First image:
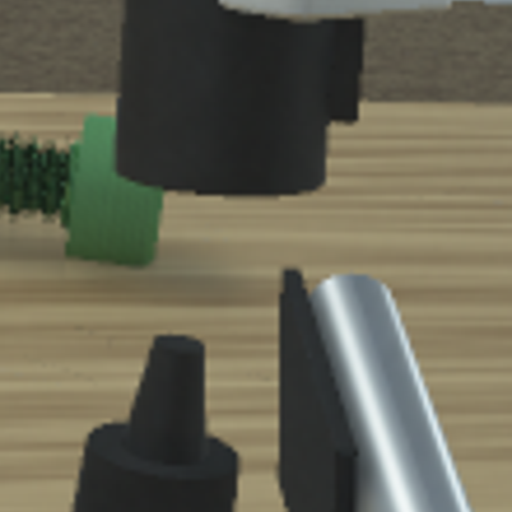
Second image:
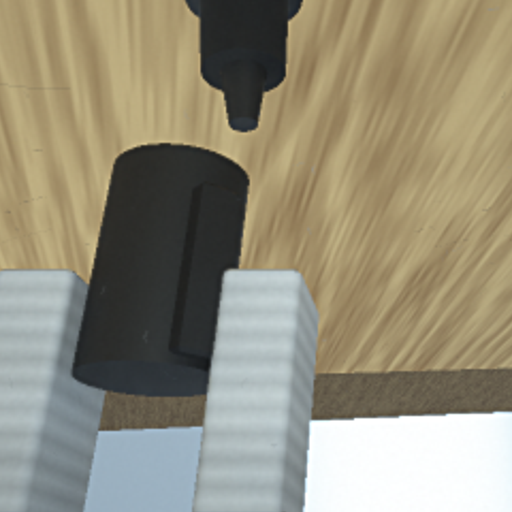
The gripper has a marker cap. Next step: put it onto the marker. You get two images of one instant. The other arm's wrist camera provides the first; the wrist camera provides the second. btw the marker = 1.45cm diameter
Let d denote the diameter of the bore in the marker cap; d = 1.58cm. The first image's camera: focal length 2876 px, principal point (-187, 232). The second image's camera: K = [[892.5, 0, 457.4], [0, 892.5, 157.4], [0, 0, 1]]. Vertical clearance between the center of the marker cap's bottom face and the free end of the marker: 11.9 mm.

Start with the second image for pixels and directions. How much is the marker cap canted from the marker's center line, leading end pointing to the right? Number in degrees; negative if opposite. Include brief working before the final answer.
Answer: Leading end at (182, 173)
20 mm back along its center line: (160, 314)
If it were straight, that would be at (177, 313)
The difference has a component of 17.3 px to the left
At about 8.3 px/mm, that's 17.3 / 8.3 = 2.1 mm
Its back end leans asin(2.1 / 20) = 6° that way, so its leading end points to the right
Answer: +6
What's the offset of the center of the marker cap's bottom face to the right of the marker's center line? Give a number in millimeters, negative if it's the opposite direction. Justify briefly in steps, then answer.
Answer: Leading end at (182, 173), marker at (243, 124)
Gap along the axis ≈ 11.9 mm
Pushed straight on, it lands at (185, 100)
Its miss has a component of 58.0 px to the left
Scale that way ≈ 7.03 px/mm
Offset = 58.0 / 7.03 = 8.3 mm
Answer: -8.3
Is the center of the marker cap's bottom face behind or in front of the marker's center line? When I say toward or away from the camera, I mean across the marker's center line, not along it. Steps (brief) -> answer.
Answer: The second image: leading end at (182, 173), marker at (243, 124)
The first image: leading end at (218, 177), marker at (179, 342)
Let g be the gap along the axis, d the offset away from the second image's camera, and s the offset to the right in the second image
s ≈ -8.2 mm
In the second image it looks 6.8 mm out along the axis: 0.86 g + 0.51 d + 0.02 s = 6.8
In the first image it looks 1.1 mm across the axis (right is positive): -0.86 d + 0.51 s = 1.1
Solving: g = 11.7 mm, d = -6.1 mm
Answer: in front
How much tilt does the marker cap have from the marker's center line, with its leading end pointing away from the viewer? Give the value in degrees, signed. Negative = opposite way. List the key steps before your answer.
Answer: Leading end at (182, 173)
20 mm back along its center line: (160, 314)
If it were straight, that would be at (177, 313)
The difference has a component of 1.7 px away from the viewer
At about 2.66 px/mm, that's 1.7 / 2.66 = 0.6 mm
Its back end leans asin(0.6 / 20) = 2° that way, so its leading end points toward the viewer
Answer: -2
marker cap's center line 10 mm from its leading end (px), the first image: (226, 61)
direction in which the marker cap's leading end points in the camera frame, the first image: [-0.04, 0.98, 0.21]
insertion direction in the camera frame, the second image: [-0.11, -0.88, 0.47]
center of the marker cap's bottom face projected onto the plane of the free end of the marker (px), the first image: (198, 308)
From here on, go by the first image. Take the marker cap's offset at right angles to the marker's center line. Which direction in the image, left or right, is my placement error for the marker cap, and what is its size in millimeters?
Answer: Right, 1.1 mm
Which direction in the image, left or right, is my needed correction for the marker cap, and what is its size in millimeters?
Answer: Left, 1.1 mm
